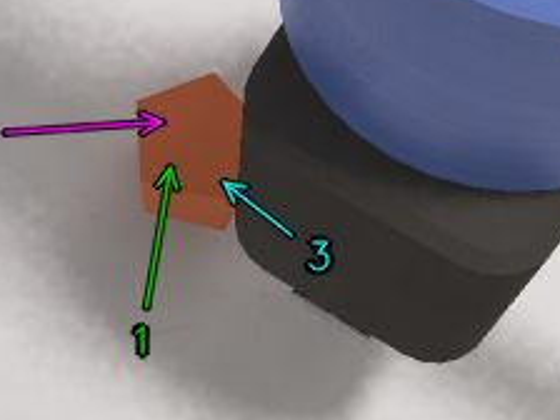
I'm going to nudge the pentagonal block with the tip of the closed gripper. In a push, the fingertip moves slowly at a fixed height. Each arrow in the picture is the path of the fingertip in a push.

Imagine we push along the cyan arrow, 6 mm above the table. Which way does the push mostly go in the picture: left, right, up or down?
left

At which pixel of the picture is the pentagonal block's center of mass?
[197, 153]

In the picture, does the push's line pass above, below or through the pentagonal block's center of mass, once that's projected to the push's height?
Through it

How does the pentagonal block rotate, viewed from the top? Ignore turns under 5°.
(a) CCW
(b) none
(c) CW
b
